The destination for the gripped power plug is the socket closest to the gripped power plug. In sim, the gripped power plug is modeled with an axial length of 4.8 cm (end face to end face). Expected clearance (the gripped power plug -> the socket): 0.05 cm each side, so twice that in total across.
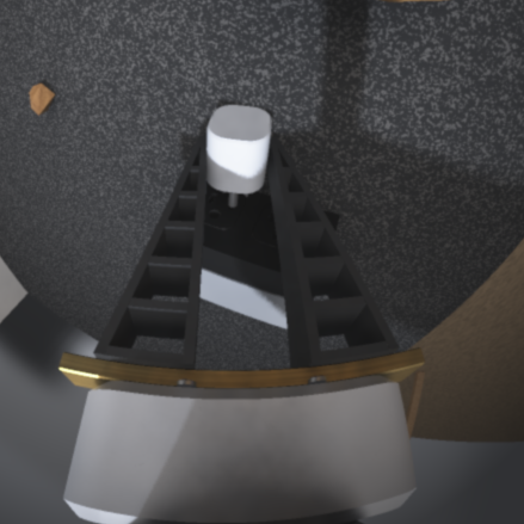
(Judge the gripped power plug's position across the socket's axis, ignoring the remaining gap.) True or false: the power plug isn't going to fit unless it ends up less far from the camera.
False
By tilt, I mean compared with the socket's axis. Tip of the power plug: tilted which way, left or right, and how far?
2° to the left
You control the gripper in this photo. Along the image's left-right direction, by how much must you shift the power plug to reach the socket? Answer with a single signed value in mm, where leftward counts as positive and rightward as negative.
+8.6 mm
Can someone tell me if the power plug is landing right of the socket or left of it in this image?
It's landing right of it.
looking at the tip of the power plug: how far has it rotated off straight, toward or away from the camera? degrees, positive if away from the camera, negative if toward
-4°
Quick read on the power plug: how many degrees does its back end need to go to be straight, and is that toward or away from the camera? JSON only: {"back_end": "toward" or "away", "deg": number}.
{"back_end": "toward", "deg": 4}
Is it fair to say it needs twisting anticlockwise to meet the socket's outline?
No
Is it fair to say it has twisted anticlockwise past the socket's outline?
Yes
